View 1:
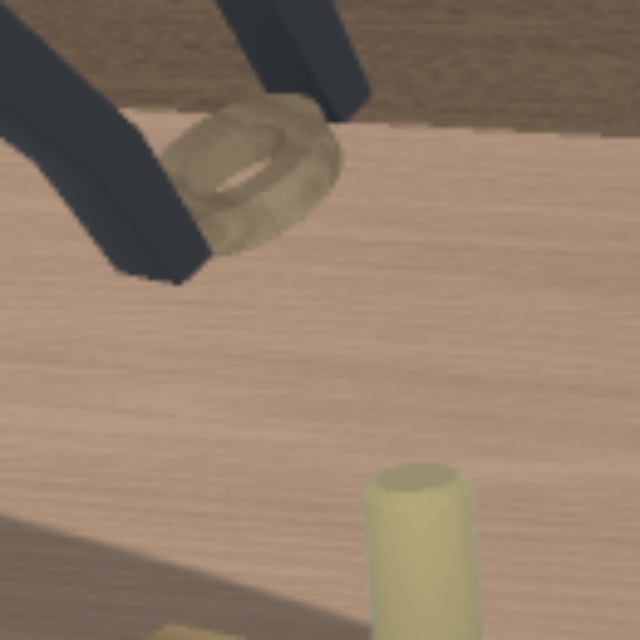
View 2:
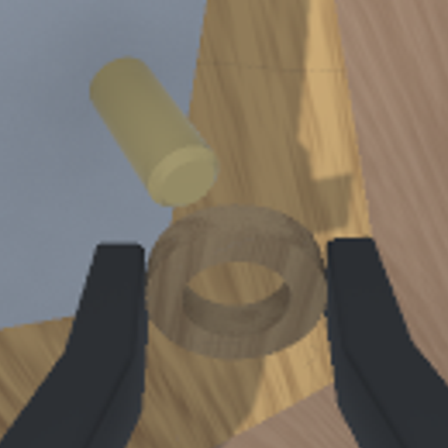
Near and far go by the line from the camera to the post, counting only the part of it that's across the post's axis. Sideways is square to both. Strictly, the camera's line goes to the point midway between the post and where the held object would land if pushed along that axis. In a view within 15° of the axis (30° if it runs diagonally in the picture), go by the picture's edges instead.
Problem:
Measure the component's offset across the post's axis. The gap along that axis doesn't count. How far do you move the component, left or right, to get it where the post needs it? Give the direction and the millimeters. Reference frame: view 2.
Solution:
1.7 mm right

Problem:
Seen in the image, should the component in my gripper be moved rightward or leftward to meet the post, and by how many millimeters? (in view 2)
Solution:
Rightward, 1.7 mm

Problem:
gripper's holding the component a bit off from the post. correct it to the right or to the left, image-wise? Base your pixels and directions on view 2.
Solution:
to the right

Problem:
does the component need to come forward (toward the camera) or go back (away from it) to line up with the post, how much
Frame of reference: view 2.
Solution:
back, 17.6 mm

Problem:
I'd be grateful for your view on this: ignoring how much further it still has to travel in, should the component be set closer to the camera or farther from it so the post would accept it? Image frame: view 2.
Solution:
farther

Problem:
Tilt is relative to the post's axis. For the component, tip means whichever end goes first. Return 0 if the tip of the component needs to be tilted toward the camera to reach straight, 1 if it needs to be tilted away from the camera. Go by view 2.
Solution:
0

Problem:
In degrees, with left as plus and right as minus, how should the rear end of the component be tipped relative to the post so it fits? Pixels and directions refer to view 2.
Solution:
-22°
